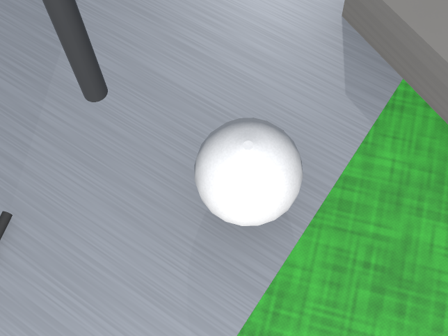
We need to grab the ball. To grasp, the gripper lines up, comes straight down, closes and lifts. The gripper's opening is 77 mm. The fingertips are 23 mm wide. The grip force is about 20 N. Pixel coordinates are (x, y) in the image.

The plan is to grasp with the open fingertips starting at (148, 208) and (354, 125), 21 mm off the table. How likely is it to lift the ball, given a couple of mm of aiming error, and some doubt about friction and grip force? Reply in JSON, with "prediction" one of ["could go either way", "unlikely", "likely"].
{"prediction": "likely"}
